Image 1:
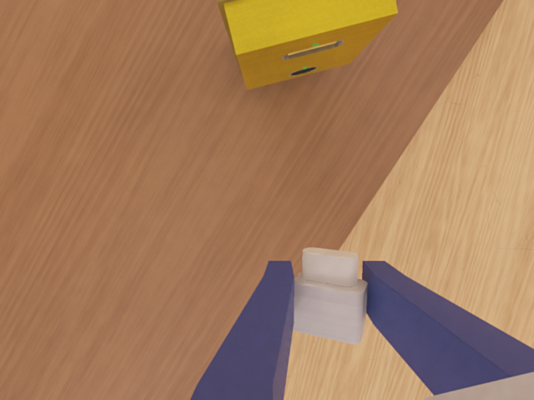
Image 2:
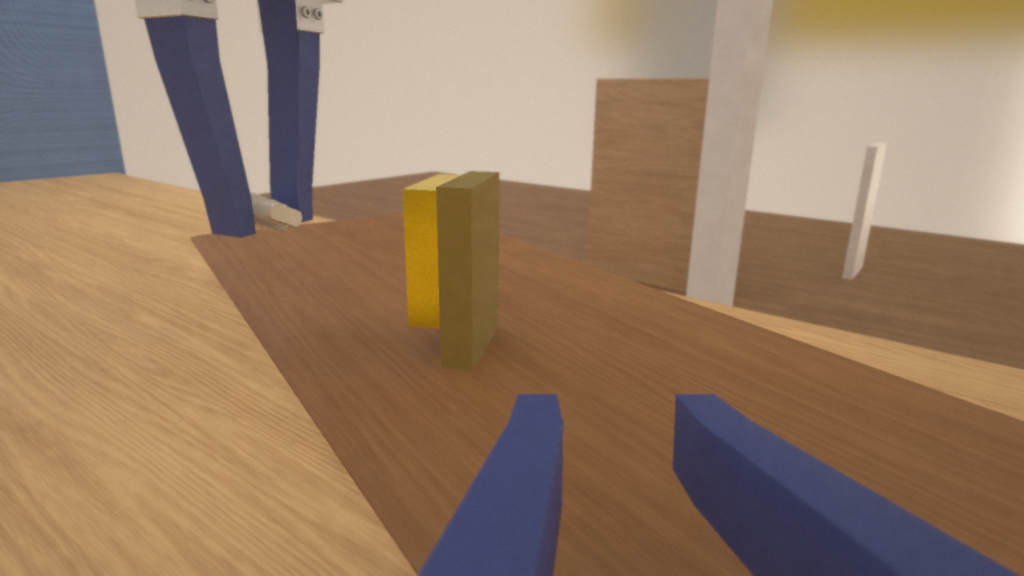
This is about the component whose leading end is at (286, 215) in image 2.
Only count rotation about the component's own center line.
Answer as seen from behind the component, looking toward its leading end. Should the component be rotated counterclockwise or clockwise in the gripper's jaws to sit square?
clockwise

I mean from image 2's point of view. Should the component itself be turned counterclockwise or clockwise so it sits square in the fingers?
counterclockwise
